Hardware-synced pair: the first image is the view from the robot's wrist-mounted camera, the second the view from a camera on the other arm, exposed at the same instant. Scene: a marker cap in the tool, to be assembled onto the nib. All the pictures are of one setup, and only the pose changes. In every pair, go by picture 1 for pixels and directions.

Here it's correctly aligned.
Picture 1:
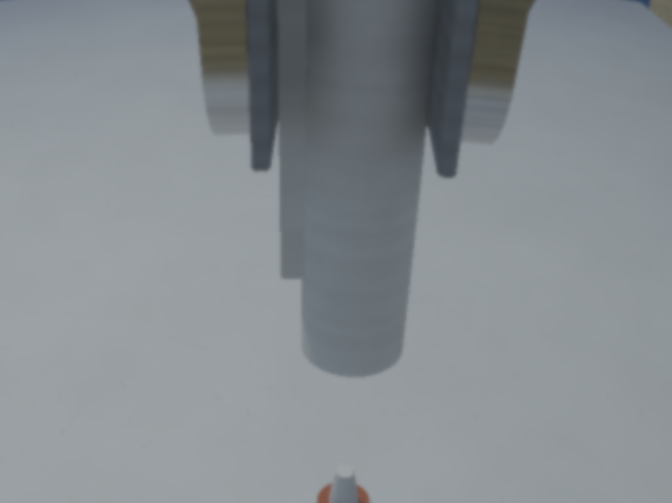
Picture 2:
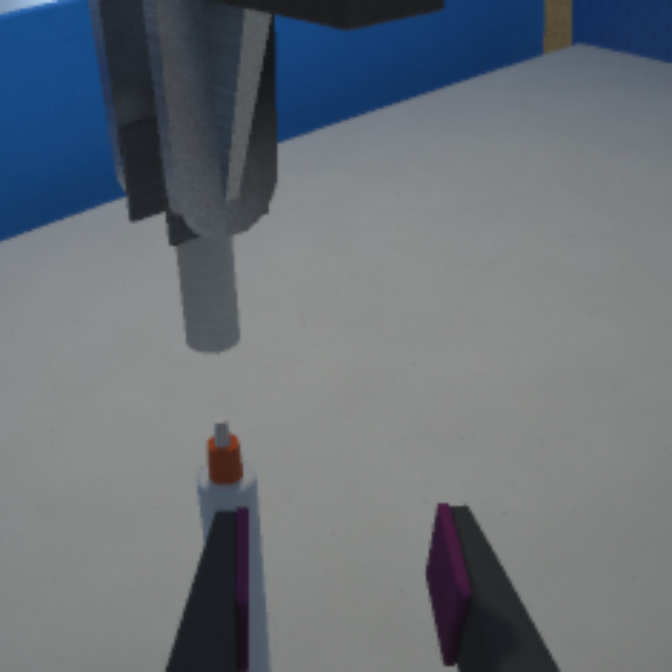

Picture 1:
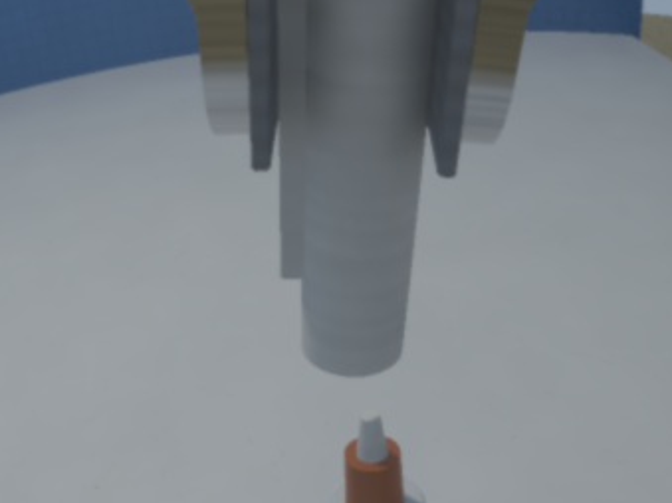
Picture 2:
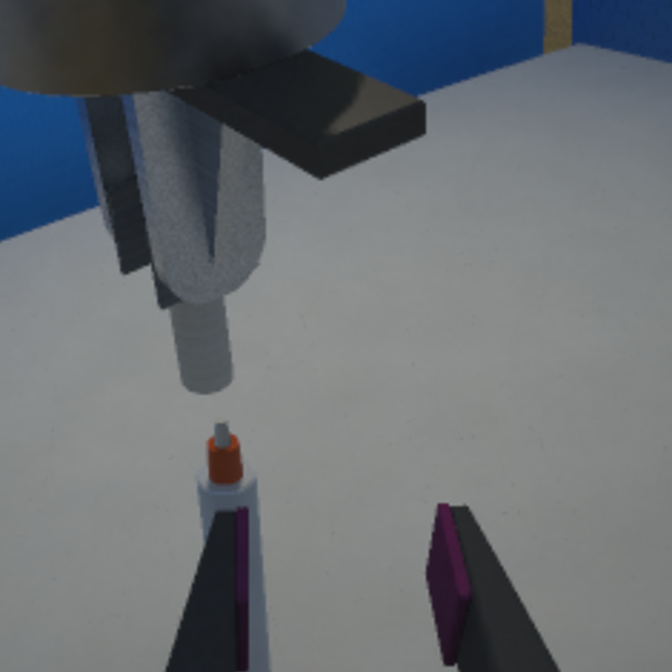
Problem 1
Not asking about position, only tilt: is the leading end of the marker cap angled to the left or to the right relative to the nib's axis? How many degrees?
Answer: 6° left
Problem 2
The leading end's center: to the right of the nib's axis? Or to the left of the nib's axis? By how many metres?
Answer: 0.0017 m left
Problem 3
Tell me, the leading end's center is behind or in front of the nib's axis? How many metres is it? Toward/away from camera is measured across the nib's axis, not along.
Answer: 0.0015 m in front
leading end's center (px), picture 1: (351, 346)

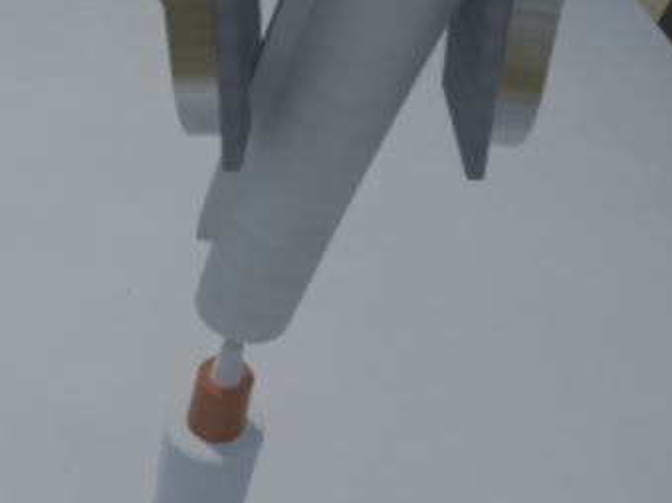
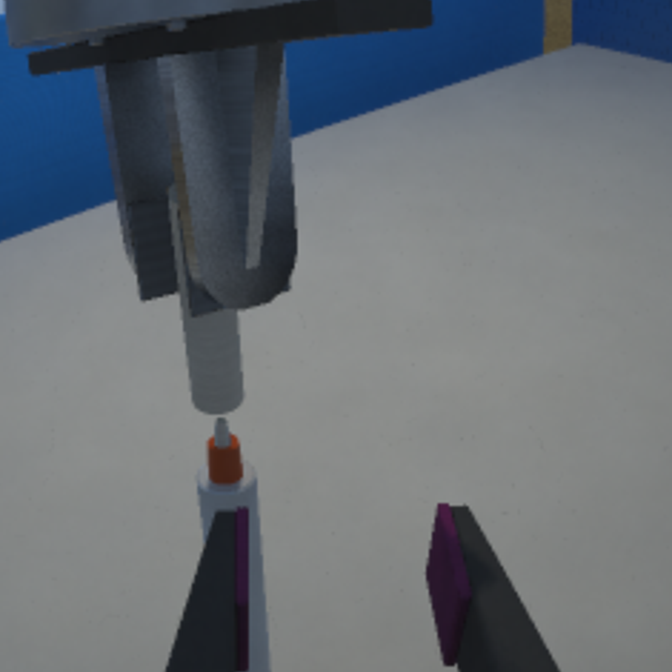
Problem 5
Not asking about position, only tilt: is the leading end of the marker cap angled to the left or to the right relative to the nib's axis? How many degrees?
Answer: 6° left
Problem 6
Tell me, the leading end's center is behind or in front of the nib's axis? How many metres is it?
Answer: 0.0002 m in front
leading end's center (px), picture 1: (242, 307)
